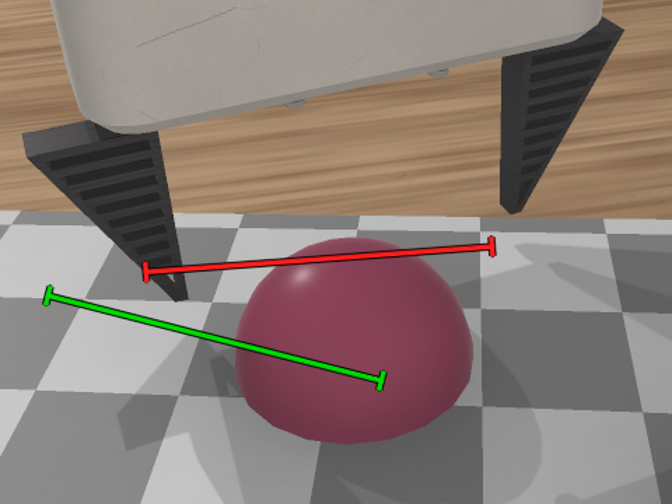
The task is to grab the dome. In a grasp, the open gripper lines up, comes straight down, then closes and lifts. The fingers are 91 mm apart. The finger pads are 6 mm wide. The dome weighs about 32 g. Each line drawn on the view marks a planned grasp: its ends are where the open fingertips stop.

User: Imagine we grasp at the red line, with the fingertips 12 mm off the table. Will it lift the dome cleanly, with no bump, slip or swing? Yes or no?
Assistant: No
